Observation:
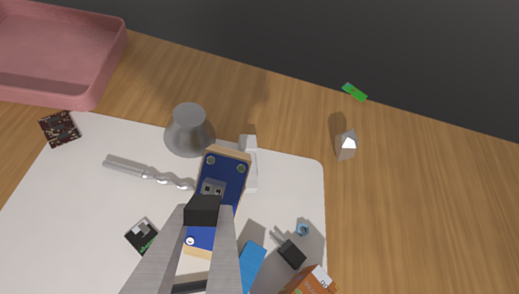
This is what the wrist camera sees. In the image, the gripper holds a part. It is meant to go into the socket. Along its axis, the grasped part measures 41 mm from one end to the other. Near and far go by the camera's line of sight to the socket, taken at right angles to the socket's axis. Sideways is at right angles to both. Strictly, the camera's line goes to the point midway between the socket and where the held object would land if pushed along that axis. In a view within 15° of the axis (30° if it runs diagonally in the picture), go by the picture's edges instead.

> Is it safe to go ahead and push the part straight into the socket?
No. Turn the part 13.4 degrees clockwise, as seen from its rear end. Then push it straight in.
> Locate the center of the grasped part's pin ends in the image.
[211, 194]
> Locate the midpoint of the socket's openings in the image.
[212, 190]
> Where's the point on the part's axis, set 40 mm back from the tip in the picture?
[200, 217]
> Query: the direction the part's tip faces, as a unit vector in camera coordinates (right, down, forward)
[0.01, -0.15, 0.99]
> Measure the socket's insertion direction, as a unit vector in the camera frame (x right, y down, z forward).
[0.01, -0.15, 0.99]
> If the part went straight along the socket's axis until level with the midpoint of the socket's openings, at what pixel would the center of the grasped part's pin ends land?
[212, 190]
